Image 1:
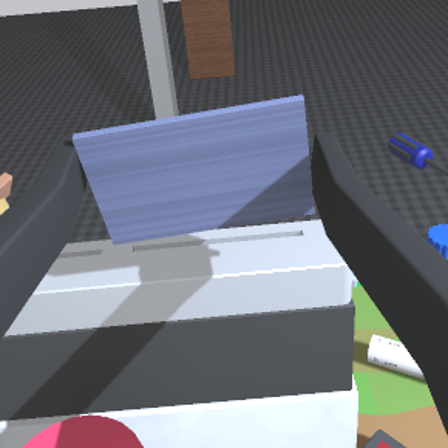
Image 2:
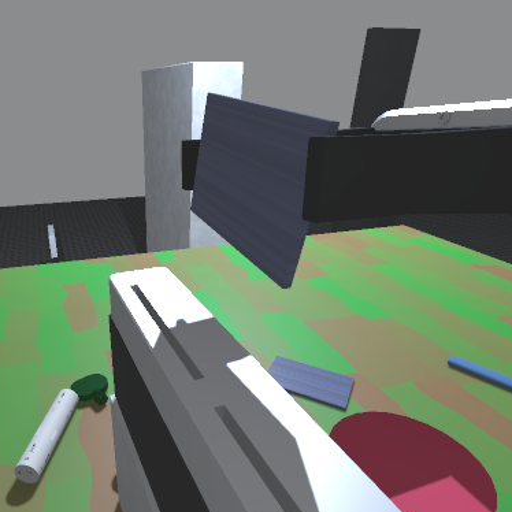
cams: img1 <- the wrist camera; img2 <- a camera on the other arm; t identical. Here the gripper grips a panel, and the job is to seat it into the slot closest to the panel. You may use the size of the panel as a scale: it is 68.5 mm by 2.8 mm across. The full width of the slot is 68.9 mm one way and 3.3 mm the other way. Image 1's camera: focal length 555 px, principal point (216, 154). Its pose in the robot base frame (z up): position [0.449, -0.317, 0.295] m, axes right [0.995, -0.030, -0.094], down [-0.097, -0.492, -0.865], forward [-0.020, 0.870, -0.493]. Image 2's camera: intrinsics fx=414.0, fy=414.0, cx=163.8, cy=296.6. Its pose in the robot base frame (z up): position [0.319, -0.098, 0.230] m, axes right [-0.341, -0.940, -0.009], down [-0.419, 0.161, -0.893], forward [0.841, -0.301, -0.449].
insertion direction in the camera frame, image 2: [0.01, 0.89, 0.45]
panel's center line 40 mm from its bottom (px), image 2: (256, 119)
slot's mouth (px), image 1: (217, 240)
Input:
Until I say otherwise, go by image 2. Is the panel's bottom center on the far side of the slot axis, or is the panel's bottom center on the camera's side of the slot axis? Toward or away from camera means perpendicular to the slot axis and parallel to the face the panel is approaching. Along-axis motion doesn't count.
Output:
far side
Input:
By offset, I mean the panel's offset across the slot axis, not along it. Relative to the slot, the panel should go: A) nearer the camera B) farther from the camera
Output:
A
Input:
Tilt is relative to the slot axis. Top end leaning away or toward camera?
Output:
toward
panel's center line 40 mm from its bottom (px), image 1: (189, 129)
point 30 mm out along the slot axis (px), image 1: (210, 178)
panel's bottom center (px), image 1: (213, 227)
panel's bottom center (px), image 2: (230, 242)
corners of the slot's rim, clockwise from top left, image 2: (129, 285), (137, 284), (204, 377), (194, 380)
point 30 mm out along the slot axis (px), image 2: (158, 243)
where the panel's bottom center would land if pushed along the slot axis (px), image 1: (220, 287)
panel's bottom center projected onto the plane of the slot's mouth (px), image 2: (226, 310)
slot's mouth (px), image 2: (160, 323)
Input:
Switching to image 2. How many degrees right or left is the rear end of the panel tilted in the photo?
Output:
7° right.
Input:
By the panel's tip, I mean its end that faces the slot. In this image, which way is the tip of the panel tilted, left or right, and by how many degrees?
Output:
Left, 7 degrees
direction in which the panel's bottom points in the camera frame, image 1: [0.17, 0.80, 0.57]
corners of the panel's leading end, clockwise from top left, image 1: (115, 239), (313, 208), (314, 214), (114, 245)
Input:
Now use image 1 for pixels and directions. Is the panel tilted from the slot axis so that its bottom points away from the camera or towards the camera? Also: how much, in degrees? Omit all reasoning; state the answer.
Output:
away, 6°
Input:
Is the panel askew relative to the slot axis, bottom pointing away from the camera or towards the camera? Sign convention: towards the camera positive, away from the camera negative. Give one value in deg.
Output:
-6
